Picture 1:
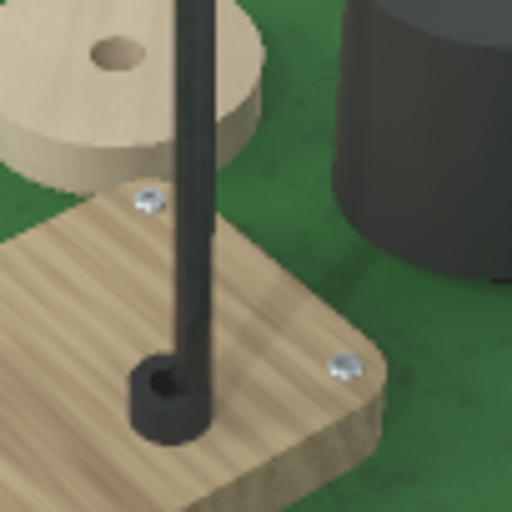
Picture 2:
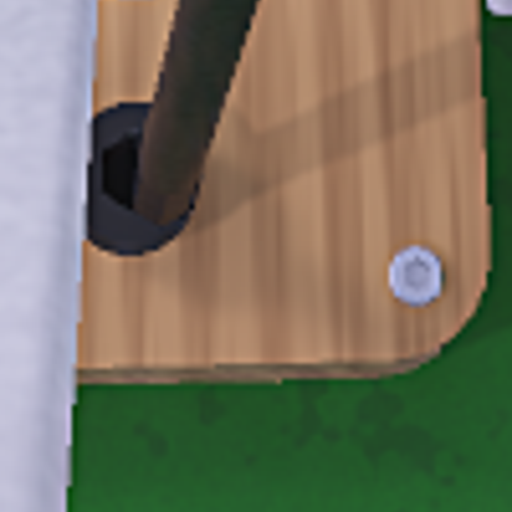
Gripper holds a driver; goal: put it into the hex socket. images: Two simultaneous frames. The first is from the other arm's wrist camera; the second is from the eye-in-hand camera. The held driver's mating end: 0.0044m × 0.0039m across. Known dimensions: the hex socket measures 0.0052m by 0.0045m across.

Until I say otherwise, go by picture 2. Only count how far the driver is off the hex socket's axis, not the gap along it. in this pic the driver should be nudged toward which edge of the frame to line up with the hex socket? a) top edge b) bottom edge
a

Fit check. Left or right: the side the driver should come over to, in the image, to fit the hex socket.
Left

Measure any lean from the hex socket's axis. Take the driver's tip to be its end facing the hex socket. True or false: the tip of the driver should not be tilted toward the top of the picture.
False
